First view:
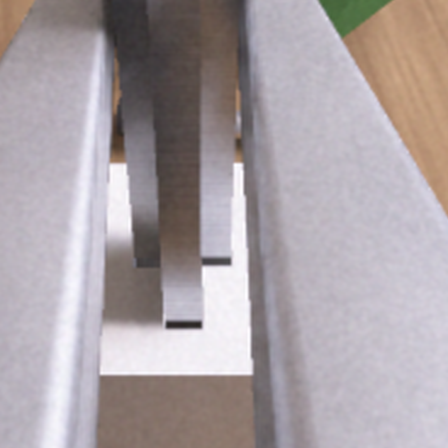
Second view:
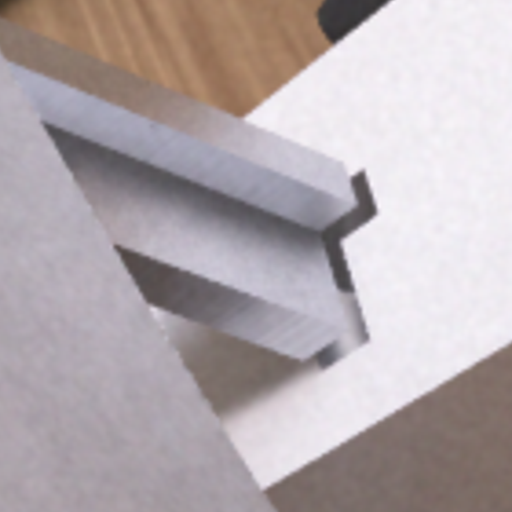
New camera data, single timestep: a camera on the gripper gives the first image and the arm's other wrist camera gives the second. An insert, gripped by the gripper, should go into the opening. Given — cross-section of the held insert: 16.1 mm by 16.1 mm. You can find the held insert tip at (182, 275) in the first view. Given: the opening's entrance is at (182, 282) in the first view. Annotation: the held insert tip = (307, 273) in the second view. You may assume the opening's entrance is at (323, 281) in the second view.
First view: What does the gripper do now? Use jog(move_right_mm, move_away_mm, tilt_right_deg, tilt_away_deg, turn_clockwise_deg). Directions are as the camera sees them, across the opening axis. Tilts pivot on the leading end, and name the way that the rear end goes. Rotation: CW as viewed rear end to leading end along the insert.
jog(0.0, -0.1, 0, 0, 0)
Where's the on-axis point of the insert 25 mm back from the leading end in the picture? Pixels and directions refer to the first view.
(180, 191)
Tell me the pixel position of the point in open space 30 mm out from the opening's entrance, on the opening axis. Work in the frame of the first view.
(180, 180)
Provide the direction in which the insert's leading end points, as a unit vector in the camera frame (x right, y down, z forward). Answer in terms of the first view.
[0.02, 0.71, 0.70]
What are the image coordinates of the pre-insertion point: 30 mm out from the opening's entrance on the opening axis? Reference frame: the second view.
(80, 185)
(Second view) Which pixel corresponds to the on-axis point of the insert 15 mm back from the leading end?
(189, 228)
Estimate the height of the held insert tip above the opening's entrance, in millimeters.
2.1
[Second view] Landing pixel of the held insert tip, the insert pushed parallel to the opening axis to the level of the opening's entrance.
(323, 280)
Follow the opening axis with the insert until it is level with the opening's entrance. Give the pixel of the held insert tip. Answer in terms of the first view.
(182, 281)
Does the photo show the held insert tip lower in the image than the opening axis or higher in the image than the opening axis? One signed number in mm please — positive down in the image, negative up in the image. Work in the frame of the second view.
-0.1
